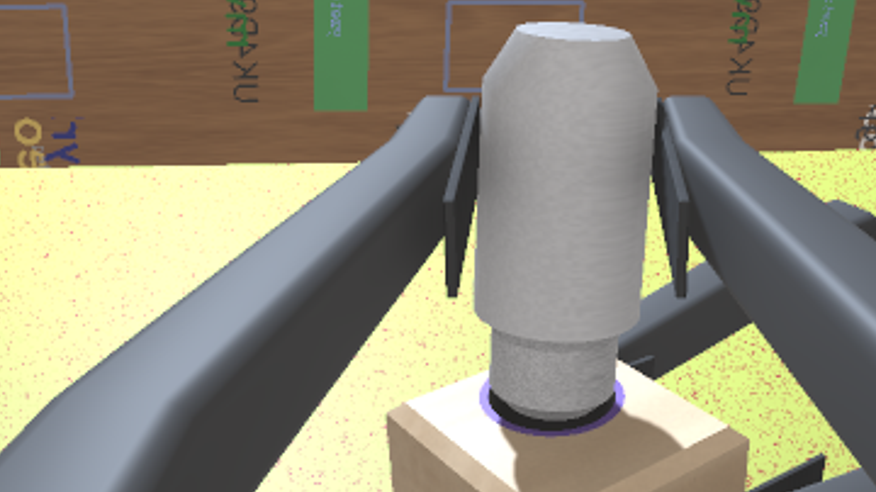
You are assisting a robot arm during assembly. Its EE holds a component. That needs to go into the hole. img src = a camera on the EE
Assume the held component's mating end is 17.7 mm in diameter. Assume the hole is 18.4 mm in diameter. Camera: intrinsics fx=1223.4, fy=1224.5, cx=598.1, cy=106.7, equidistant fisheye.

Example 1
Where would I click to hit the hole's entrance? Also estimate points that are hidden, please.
(551, 395)
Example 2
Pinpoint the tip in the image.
(550, 400)
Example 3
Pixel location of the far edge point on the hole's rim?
(551, 362)
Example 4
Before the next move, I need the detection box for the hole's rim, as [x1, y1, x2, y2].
[488, 362, 615, 431]
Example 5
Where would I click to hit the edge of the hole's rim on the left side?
(488, 395)
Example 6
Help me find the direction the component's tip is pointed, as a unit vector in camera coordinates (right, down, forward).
[-0.07, 0.98, 0.21]
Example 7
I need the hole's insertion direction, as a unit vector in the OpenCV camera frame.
[-0.01, 0.94, 0.33]
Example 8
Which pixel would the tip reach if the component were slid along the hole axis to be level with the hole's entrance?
(551, 406)
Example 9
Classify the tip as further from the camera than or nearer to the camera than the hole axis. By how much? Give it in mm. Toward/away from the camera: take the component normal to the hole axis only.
2.8 mm nearer
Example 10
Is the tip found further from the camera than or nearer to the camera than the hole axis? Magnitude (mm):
2.8 mm nearer
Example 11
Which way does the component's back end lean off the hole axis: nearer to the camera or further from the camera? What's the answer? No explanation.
Further
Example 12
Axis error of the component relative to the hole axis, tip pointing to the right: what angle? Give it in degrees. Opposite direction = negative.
-4
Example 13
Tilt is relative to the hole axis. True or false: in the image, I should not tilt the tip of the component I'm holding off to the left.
True
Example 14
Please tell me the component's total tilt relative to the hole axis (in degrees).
8
